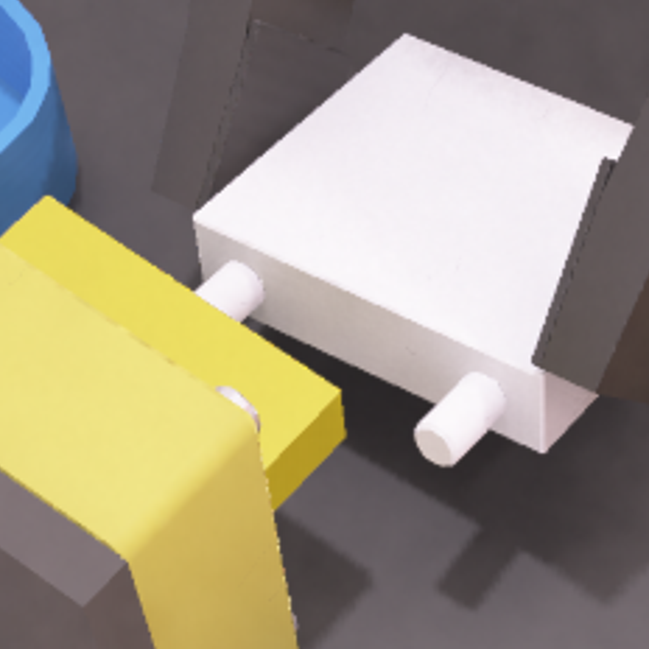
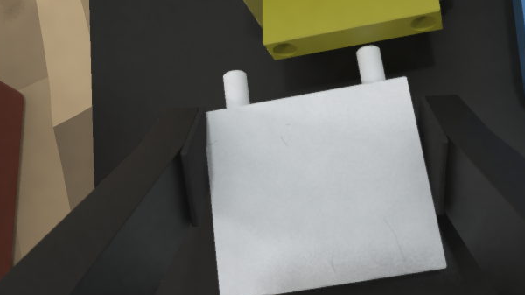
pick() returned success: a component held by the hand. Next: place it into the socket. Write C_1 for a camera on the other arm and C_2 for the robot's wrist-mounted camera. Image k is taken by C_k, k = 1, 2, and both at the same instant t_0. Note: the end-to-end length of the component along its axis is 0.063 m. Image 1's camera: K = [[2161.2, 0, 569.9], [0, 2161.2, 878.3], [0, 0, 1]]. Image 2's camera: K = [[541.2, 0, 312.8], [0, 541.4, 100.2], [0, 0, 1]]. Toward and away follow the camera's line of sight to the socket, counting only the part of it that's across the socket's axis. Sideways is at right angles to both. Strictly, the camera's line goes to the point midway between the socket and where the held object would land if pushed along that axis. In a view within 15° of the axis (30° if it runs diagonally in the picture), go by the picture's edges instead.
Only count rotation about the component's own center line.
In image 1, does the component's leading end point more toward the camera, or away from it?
toward

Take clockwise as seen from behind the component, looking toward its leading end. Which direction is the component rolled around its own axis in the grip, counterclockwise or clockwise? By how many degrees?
counterclockwise, 6°
